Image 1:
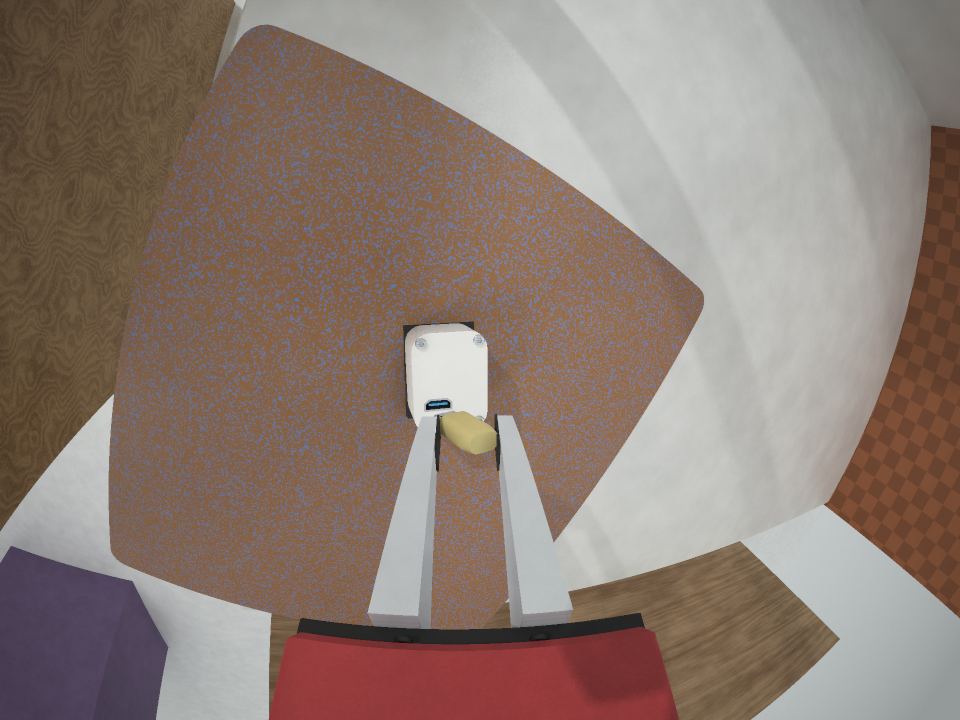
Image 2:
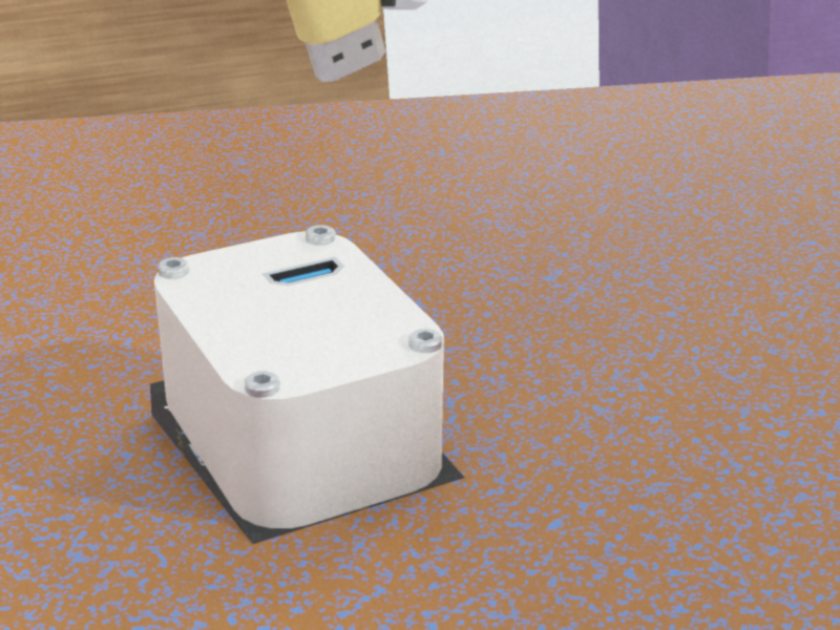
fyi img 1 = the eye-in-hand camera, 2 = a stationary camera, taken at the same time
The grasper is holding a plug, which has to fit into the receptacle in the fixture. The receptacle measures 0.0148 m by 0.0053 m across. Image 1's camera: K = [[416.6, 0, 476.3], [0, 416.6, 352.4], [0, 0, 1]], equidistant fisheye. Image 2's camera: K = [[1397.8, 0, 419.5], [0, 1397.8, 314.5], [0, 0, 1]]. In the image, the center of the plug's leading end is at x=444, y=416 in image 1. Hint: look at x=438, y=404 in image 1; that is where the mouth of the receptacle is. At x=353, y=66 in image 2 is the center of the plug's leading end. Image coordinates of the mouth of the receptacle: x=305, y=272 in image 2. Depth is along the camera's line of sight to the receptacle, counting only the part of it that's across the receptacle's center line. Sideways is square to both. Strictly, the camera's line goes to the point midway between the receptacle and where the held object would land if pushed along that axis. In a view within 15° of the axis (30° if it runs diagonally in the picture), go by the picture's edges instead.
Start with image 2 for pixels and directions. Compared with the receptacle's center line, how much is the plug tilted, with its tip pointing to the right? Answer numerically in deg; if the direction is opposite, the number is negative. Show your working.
Tip at x=353, y=66
10 mm back along its center line: x=339, y=19
If it were straight, that would be at x=352, y=15
The difference has a component of 13.1 px to the left
At about 5.41 px/mm, that's 13.1 / 5.41 = 2.4 mm
Its tail end leans asin(2.4 / 10) = 14° that way, so its tip points to the right
So: 14
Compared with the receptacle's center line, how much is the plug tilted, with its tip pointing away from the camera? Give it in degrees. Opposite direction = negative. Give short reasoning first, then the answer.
Tip at x=353, y=66
10 mm back along its center line: x=339, y=19
If it were straight, that would be at x=352, y=15
The difference has a component of 2.0 px nearer to the camera
At about 1.74 px/mm, that's 2.0 / 1.74 = 1.1 mm
Its tail end leans asin(1.1 / 10) = 6° that way, so its tip points further from the camera
So: 6
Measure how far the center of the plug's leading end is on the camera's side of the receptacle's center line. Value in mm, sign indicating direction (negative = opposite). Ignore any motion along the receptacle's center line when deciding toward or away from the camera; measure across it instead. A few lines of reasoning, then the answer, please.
Image 2: tip at x=353, y=66, receptacle at x=305, y=272
Image 1: tip at x=444, y=416, receptacle at x=438, y=404
Let g be the gap along the axis, d the offset away from image 2's camera, and s the offset to the right in image 2
s ≈ 10.6 mm
In image 2 it looks 38.5 mm out along the axis: 0.88 g + 0.48 d - 0.01 s = 38.5
In image 1 it looks -0.6 mm across the axis (right is positive): -0.78 d - 0.63 s = -0.6
Solving: g = 48.1 mm, d = -7.8 mm
So: 7.8
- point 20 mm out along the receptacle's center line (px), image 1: x=445, y=416
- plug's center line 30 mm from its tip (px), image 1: x=478, y=439
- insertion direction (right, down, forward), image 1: [-0.29, -0.21, 0.93]
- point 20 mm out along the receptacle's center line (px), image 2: x=302, y=186
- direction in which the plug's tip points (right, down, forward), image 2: [0.23, 0.77, 0.60]
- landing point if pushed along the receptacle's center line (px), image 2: x=357, y=289
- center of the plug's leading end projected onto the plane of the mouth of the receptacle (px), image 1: x=426, y=387
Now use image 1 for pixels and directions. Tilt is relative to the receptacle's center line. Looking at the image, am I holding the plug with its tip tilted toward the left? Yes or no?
Yes
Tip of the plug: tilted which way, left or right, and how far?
14° to the left
